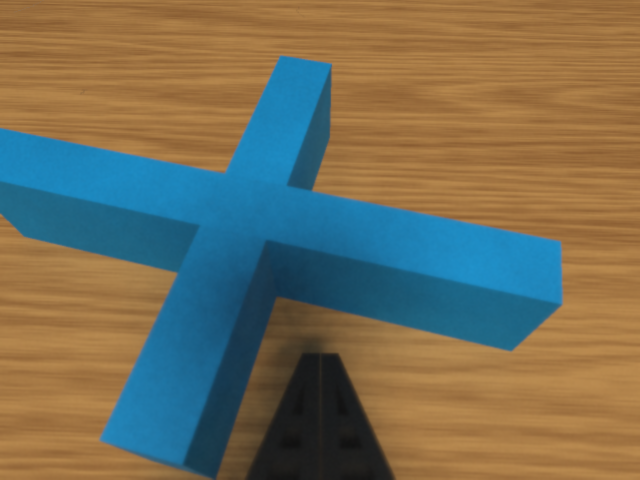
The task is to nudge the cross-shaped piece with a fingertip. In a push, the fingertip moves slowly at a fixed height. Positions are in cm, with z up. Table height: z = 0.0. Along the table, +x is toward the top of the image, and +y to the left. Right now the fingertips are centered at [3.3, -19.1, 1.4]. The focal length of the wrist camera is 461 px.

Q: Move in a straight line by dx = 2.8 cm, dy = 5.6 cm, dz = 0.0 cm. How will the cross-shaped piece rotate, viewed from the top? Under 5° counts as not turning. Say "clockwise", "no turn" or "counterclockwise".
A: clockwise
